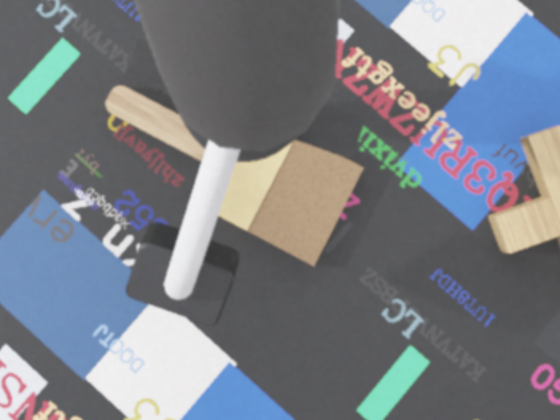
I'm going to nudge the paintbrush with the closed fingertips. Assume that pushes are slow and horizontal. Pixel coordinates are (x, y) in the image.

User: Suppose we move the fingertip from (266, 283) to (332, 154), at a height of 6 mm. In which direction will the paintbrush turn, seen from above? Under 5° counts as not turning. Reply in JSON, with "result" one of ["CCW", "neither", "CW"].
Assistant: {"result": "CCW"}

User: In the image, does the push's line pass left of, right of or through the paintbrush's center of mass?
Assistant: Right of it

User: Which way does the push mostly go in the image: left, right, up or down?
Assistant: up
